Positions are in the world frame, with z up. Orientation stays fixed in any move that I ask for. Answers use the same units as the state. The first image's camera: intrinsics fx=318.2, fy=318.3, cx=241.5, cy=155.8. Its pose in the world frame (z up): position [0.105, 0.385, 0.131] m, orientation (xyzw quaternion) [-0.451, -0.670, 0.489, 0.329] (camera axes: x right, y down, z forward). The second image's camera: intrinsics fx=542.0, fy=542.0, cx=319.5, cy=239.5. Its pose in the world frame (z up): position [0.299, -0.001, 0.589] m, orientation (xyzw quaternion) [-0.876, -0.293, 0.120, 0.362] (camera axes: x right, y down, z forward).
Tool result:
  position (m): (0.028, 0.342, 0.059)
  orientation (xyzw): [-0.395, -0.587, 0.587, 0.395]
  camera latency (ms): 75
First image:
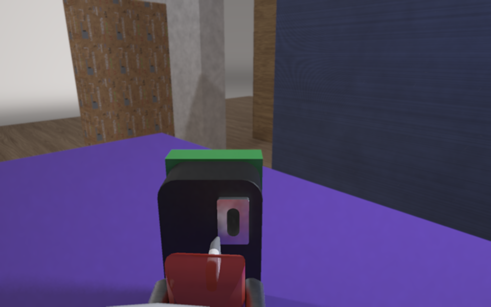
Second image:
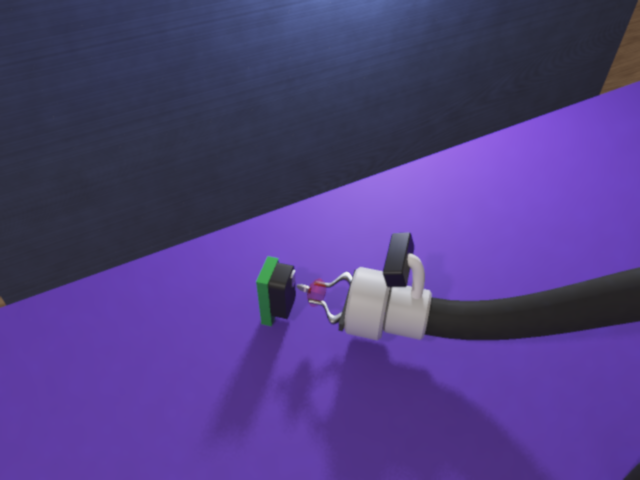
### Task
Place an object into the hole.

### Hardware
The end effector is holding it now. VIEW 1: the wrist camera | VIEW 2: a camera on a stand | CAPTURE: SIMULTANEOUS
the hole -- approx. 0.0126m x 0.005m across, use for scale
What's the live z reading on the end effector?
0.059
